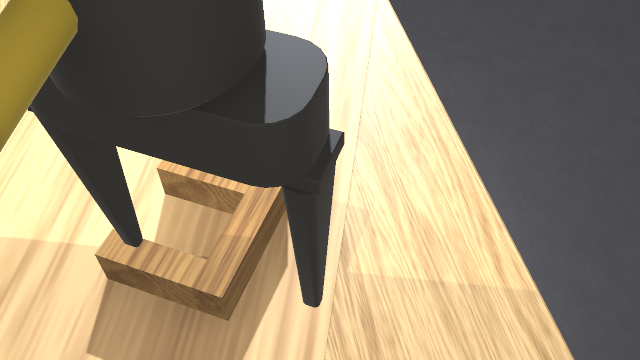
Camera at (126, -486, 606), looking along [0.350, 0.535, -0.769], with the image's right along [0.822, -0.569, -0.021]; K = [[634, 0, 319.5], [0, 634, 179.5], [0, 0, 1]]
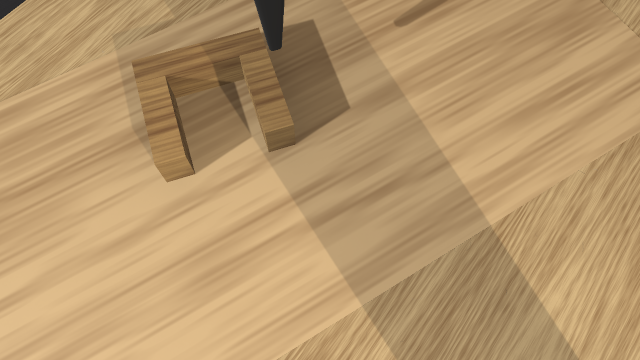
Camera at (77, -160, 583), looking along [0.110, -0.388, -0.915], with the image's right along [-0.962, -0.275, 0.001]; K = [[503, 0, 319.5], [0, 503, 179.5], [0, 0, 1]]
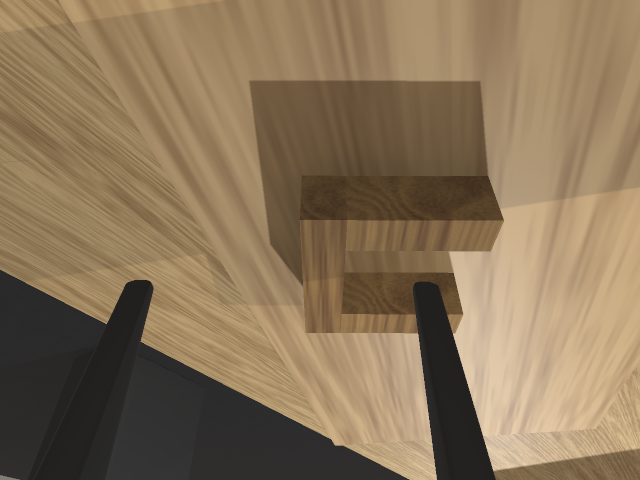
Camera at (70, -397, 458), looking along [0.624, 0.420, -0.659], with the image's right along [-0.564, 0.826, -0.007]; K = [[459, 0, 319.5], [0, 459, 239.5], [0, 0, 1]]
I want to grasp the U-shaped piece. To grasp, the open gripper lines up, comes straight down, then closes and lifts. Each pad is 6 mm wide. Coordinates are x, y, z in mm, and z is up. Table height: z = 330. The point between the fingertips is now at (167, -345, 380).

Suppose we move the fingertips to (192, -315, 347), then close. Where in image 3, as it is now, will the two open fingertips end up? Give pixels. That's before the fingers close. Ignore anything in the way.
(225, 274) and (415, 275)

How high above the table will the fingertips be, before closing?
17 mm

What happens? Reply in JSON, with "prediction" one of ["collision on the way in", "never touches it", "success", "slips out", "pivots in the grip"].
{"prediction": "success"}
